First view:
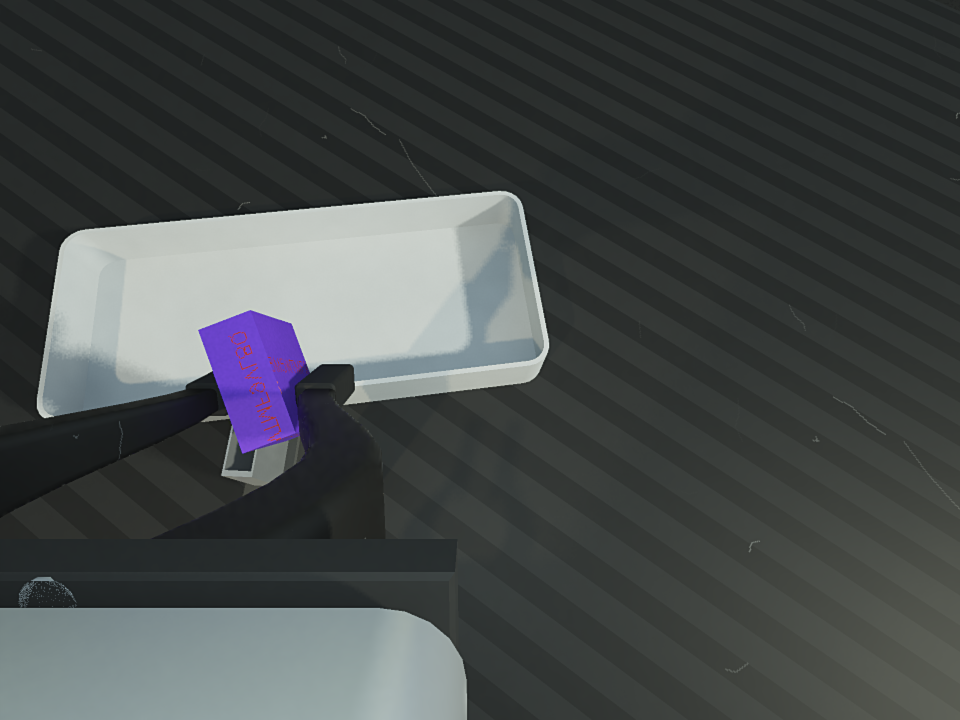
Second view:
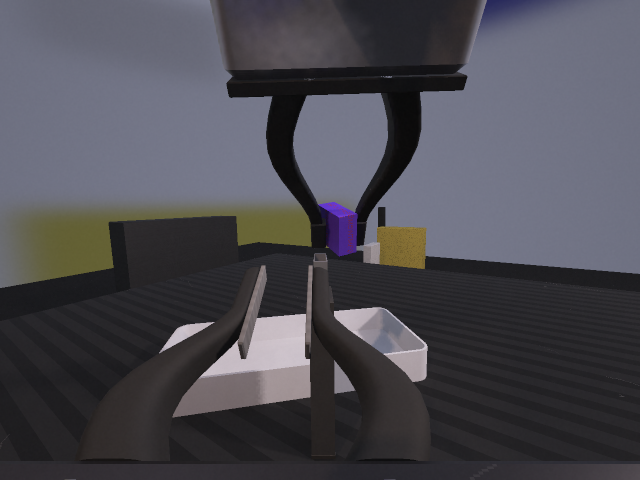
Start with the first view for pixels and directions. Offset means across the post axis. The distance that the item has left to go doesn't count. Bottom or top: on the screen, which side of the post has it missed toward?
top
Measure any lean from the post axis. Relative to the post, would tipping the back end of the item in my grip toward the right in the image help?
Yes
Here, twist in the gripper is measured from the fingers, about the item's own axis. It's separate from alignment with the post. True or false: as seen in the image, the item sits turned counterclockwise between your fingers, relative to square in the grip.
True
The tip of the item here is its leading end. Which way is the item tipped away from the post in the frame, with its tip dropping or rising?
rising
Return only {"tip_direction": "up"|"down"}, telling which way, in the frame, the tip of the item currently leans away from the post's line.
{"tip_direction": "up"}
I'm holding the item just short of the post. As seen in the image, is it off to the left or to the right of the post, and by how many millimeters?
To the right, 12.5 mm
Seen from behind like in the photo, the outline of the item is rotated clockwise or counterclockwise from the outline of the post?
counterclockwise
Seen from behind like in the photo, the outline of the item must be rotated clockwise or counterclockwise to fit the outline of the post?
clockwise
